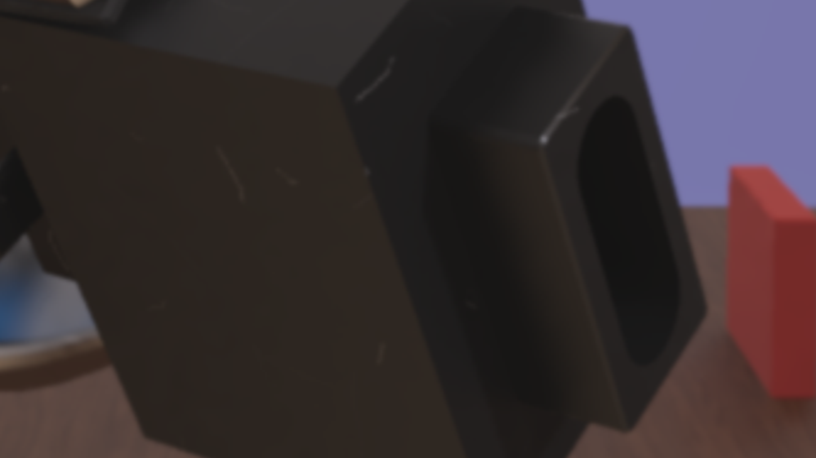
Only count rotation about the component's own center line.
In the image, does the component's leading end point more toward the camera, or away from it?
toward

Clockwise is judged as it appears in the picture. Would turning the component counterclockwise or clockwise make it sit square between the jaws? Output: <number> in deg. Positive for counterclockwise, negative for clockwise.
16.8

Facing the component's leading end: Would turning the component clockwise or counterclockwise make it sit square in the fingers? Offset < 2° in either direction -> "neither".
counterclockwise

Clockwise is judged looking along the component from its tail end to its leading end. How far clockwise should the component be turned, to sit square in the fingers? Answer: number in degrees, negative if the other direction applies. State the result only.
16.8

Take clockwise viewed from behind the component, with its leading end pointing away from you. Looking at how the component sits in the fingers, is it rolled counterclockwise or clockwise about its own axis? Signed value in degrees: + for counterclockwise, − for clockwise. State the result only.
16.8
